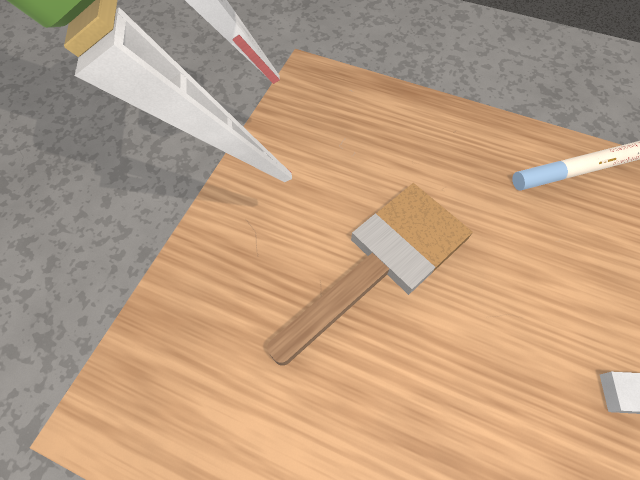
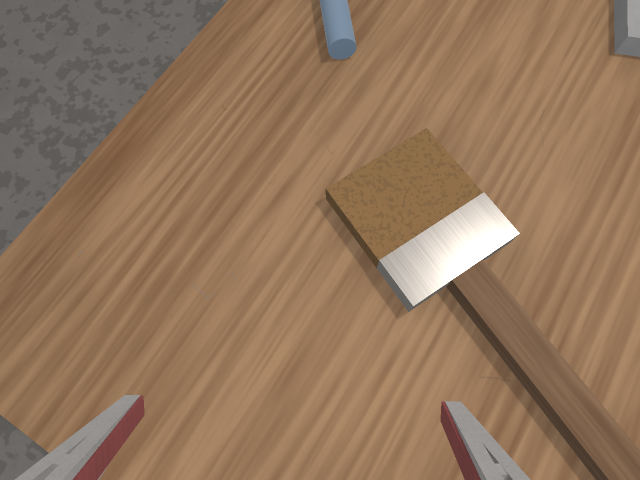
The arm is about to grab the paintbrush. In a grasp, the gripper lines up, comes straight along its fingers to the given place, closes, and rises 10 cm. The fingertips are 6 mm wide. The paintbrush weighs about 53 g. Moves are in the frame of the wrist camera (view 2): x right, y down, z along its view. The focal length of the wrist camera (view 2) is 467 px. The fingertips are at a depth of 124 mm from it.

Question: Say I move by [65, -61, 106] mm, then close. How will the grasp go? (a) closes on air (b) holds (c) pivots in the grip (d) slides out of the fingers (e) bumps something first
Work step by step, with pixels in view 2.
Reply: Open fingertips: [357, 205] and [518, 207]
Their height above the table: 9 mm
Way in: a finger hits the paintbrush at [348, 212].
Answer: e
